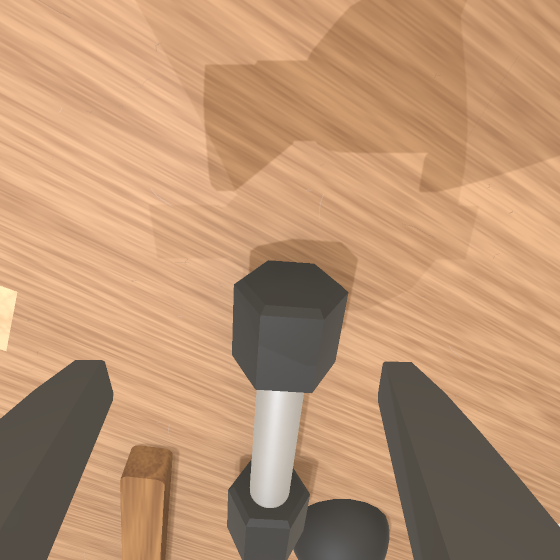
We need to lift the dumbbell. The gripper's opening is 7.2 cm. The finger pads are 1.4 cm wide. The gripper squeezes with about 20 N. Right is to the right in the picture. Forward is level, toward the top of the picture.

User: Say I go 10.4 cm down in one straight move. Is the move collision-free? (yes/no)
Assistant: no
